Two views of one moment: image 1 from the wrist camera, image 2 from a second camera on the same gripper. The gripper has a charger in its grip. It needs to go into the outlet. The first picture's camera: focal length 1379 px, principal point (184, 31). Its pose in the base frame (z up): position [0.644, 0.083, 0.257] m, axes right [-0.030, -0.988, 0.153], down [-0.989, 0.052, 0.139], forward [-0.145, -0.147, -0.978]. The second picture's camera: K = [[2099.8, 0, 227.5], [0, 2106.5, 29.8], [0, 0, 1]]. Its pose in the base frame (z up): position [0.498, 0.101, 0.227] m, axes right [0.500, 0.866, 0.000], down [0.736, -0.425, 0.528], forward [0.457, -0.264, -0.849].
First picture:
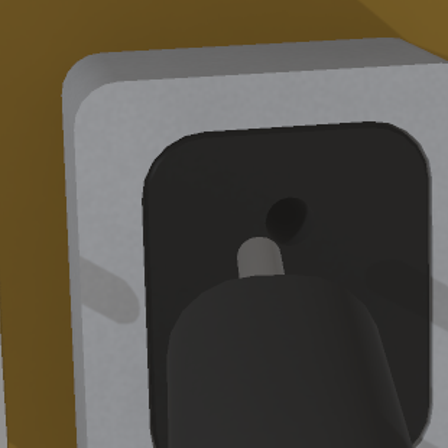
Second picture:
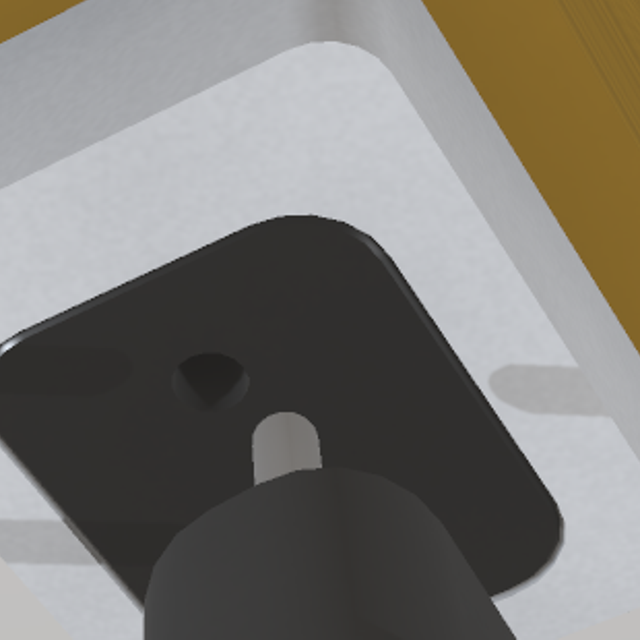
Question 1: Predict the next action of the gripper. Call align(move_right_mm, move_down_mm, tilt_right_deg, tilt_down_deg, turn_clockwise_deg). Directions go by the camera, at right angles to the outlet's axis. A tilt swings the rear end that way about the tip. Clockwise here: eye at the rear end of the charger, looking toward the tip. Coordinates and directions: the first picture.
align(5.7, 0.3, 7, -11, 1)
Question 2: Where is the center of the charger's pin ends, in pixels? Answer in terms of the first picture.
(259, 337)
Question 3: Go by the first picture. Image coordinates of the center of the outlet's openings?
(291, 305)
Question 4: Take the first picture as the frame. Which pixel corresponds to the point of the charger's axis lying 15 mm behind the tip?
(271, 424)
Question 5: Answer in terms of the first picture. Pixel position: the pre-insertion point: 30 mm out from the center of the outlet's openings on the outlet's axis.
(369, 418)
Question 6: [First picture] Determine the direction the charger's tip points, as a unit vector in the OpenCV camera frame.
[-0.02, -0.32, 0.95]
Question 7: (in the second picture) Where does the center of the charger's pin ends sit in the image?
(355, 543)
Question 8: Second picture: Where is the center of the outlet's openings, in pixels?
(276, 469)
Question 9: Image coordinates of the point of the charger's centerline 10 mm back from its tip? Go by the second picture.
(368, 631)
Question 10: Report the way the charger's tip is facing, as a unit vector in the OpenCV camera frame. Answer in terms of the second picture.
[-0.02, -0.32, 0.95]
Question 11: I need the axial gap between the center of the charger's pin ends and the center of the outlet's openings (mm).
9.7 mm
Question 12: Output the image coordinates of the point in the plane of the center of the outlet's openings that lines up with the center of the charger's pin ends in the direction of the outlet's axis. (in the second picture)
(348, 444)
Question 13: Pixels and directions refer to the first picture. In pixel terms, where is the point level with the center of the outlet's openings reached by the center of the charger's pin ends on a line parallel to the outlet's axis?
(240, 305)
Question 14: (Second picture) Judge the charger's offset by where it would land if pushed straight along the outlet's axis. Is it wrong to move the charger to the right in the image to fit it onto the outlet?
Yes
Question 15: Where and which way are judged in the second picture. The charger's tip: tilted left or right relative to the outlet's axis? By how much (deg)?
Left, 2.1°
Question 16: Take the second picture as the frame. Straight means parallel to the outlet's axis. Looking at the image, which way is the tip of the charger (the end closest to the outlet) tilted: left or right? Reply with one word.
left
